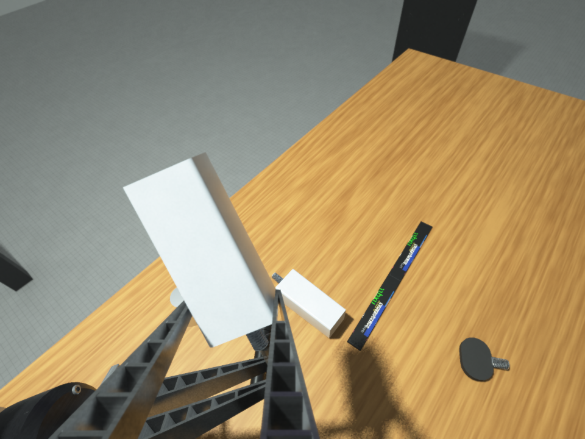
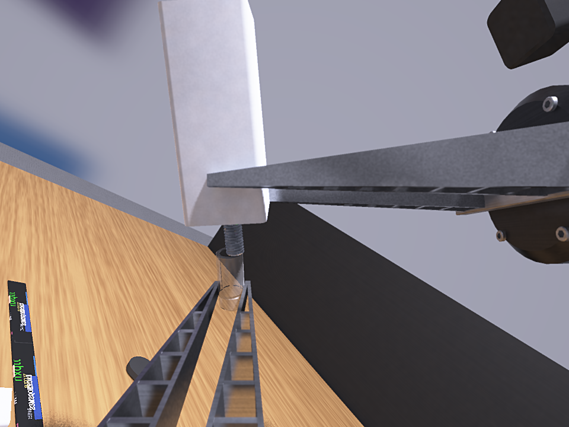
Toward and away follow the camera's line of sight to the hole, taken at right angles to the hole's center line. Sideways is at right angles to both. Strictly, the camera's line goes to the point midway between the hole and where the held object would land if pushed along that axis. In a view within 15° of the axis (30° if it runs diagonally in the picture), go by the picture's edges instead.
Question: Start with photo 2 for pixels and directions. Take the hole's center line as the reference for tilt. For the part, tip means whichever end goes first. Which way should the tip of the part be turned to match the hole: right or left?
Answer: Left
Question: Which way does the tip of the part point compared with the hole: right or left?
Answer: Right
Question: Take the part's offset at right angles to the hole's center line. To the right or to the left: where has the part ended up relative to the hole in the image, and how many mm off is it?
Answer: To the right, 2.6 mm
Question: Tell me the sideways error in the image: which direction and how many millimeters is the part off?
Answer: Right, 2.6 mm
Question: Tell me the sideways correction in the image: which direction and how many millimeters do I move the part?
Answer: Left, 2.6 mm
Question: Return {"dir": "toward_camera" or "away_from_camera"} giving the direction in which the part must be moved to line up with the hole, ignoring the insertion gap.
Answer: {"dir": "away_from_camera"}
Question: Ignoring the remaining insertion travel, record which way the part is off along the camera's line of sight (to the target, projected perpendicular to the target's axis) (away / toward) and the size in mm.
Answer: Toward, 3.6 mm
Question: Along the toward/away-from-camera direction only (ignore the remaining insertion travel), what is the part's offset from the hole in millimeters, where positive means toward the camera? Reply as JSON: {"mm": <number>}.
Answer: {"mm": 3.6}
